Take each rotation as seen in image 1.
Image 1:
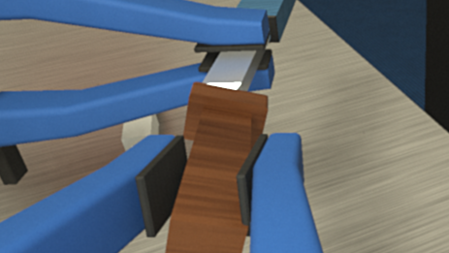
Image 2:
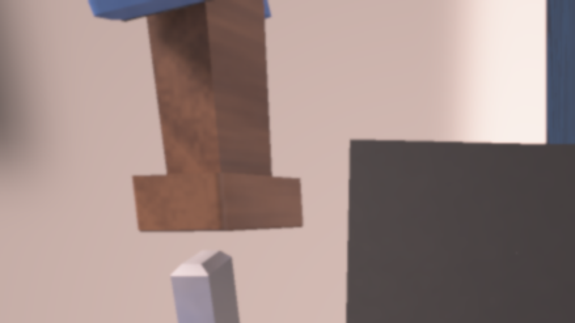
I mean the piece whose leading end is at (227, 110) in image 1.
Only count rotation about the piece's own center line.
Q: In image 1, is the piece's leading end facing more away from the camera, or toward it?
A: away
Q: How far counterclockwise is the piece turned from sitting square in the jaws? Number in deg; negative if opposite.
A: -18
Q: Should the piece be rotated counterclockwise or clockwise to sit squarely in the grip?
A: counterclockwise
